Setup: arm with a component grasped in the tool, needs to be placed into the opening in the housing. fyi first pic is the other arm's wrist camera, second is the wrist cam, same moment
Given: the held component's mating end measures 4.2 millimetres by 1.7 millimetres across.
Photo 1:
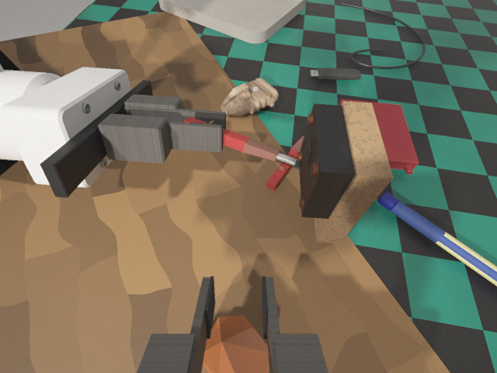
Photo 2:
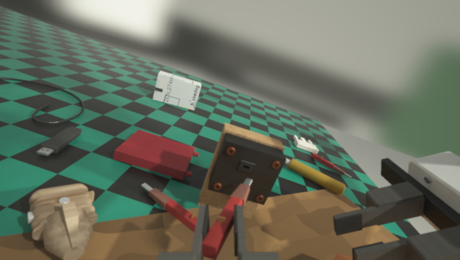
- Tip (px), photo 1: (295, 162)
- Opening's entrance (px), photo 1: (307, 150)
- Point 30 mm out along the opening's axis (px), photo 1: (248, 145)
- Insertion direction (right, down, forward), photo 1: [1.00, 0.07, -0.01]
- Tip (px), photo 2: (249, 179)
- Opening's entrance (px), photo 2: (246, 167)
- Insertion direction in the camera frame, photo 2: [0.00, -0.37, 0.93]
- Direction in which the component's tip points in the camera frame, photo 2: [0.33, -0.25, 0.91]
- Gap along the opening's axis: 5.1 mm
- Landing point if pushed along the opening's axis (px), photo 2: (248, 175)
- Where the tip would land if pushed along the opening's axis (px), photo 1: (305, 163)

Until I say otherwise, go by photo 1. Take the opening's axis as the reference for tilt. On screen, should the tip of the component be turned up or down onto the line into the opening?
up

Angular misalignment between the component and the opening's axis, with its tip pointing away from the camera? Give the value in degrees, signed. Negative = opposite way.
-14

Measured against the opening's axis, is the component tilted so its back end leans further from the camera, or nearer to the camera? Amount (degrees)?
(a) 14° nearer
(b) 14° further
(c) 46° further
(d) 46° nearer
b

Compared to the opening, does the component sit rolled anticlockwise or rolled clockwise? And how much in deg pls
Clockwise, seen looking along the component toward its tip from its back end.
Can't tell exactly from this view: probably between 6° anticlockwise and 45° anticlockwise. A closer look or another angle would help.

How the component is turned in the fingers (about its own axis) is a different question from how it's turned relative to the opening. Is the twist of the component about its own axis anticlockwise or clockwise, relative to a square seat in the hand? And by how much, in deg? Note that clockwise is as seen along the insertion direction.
Can't tell exactly from this view: probably between 15° clockwise and 24° anticlockwise. I'd look again from closer, or from another side.

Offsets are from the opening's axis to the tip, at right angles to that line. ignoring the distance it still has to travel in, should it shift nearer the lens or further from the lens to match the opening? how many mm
nearer the lens, 1.8 mm

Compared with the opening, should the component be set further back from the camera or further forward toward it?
Further forward

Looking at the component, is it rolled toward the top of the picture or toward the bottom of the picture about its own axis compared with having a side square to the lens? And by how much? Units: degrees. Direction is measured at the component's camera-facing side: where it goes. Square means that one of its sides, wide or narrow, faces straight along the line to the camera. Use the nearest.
Hard to tell from this view: somewhere between 17° up and 40° down. I'd look again from closer, or from another side.

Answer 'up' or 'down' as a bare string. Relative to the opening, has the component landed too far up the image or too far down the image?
down

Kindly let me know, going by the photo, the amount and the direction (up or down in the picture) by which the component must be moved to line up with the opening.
Up, 6.6 mm

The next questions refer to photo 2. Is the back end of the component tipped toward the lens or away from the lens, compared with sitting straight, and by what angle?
Toward the lens, 9°

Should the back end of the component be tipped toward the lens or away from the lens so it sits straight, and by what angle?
Away from the lens, 9°
